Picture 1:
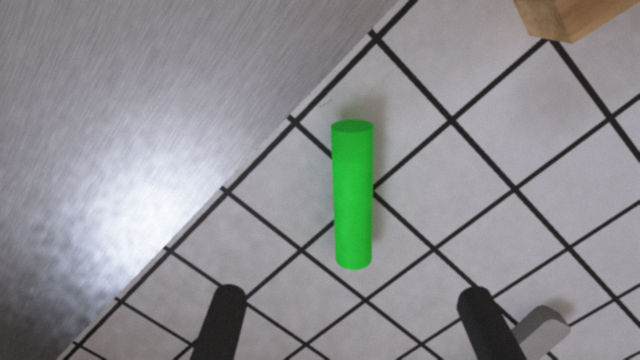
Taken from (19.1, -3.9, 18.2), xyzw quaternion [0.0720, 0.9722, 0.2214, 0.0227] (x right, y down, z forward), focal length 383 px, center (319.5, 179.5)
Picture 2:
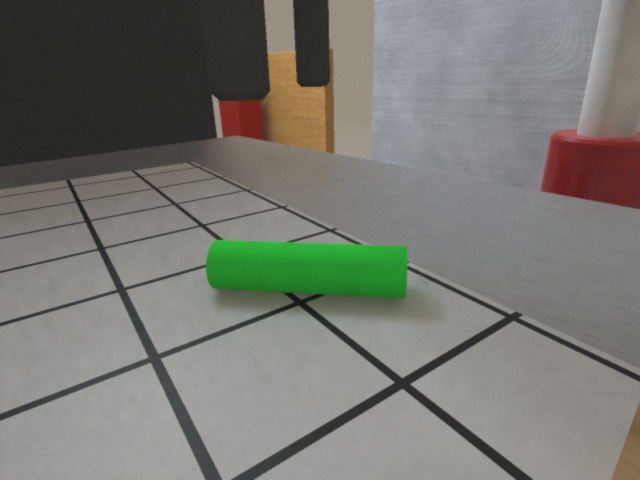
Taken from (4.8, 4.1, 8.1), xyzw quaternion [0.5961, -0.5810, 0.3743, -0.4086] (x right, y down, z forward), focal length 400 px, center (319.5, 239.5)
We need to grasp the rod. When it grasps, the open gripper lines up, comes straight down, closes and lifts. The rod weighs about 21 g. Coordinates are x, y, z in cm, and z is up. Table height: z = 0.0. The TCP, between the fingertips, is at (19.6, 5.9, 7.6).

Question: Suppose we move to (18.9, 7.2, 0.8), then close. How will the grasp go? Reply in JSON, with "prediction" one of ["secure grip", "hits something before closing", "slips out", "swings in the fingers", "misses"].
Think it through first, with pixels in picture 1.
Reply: Open fingertips: (288, 223) and (429, 224)
Their height above the table: 0.8 cm
Way in: clear.
The fingers overlap it by 1.2 cm from their tips.
Width at the pads: 1.9 cm
Once gripped, the pads press on it about 5° from head-on.
Weight: about 21 g
Center of mass: (352, 197), 1.7 cm horizontally from the middle of where it's gripped
The pads can hold that.
Answer: {"prediction": "secure grip"}

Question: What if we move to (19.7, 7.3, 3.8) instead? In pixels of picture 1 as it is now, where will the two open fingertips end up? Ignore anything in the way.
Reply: (265, 262) and (427, 263)
